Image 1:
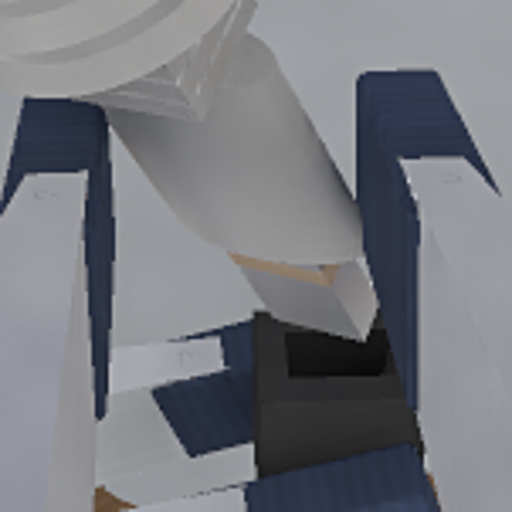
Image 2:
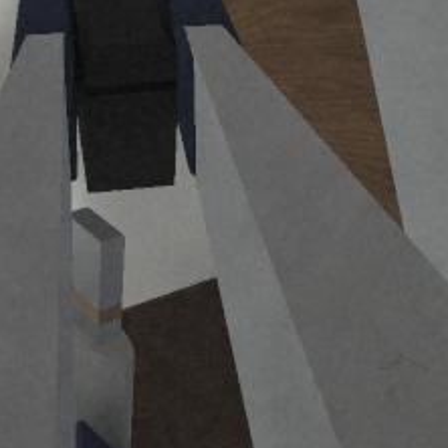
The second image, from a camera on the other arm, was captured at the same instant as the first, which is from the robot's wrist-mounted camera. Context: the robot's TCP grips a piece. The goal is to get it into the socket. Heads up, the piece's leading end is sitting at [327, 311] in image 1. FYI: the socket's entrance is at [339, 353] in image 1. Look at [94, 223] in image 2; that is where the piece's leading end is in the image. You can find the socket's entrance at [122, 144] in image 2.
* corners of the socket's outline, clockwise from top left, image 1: [284, 332], [389, 328], [397, 374], [288, 378]
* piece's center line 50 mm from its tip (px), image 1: [149, 34]
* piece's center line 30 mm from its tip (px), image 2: [88, 381]
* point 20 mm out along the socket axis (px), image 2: [122, 227]
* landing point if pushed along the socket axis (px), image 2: [92, 158]
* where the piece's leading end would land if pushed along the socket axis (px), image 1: [322, 392]
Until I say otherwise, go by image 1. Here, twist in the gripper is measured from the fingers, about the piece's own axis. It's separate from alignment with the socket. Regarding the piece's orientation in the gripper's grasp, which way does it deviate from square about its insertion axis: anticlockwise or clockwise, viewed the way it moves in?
Clockwise
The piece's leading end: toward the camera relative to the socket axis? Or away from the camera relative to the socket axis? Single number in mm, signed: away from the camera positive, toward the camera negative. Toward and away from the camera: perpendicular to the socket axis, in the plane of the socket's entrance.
-5.4
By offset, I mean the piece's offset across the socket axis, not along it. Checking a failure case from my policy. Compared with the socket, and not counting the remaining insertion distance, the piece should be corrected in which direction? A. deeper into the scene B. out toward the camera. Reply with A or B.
A
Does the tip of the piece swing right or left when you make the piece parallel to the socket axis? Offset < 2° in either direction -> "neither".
left
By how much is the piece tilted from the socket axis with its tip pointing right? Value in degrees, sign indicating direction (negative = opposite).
+19
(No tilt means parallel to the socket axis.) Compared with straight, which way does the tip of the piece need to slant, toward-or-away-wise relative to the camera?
Toward the camera
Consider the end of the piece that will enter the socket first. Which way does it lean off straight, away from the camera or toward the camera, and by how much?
Away from the camera, 9°
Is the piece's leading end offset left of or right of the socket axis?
left
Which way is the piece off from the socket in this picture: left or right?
left
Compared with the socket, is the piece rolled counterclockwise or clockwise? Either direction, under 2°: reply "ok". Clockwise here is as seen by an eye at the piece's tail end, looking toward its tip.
clockwise
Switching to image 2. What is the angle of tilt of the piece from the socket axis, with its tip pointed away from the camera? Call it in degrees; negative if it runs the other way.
+20
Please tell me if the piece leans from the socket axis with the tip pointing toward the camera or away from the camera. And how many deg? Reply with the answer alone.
away, 20°
